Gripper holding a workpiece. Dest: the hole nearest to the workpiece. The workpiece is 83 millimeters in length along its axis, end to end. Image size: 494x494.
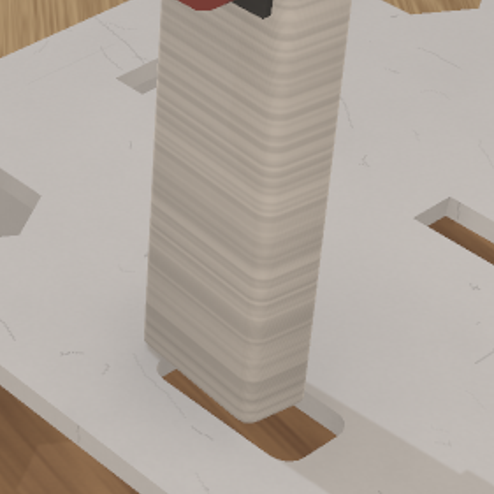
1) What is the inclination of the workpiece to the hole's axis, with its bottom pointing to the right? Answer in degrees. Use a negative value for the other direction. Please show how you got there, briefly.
Bottom at (221, 370)
50 mm back along its center line: (248, 61)
If it were straight, that would be at (262, 71)
The difference has a component of 16.2 px to the left
At about 7.98 px/mm, that's 16.2 / 7.98 = 2.0 mm
Its top leans asin(2.0 / 50) = 2° that way, so its bottom points to the right
Answer: 2
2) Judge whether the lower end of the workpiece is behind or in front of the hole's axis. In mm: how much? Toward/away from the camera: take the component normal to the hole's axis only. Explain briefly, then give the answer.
Bottom at (221, 370), hole at (249, 395)
Gap along the axis ≈ 0.9 mm
Pushed straight in, it lands at (221, 375)
Its miss has a component of 16.4 px away from the viewer
Scale that way ≈ 4.54 px/mm
Offset = 16.4 / 4.54 = 3.6 mm
Answer: behind, 3.6 mm
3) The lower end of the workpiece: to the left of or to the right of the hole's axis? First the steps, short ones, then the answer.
Bottom at (221, 370), hole at (249, 395)
Gap along the axis ≈ 0.9 mm
Pushed straight in, it lands at (221, 375)
Its miss has a component of 30.6 px to the left
Scale that way ≈ 7.05 px/mm
Offset = 30.6 / 7.05 = 4.3 mm
Answer: left
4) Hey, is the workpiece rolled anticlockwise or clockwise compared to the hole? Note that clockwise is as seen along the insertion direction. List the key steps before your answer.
Across its bottom, its midline runs from (194, 382) to (248, 359)
Matched to the hole, that would run from (197, 384) to (245, 356)
So it's rolled about 8° clockwise
Answer: clockwise
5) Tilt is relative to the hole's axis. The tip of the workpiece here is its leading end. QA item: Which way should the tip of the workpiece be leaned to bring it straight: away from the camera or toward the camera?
The tip should be leaned 3° away from the camera.
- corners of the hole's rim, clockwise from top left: (146, 367), (213, 328), (354, 424), (287, 468)
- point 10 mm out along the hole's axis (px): (257, 342)
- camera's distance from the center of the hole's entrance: 27.1 cm
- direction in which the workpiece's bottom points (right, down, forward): [0.04, 0.78, 0.63]
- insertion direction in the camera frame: [0.01, 0.74, 0.67]
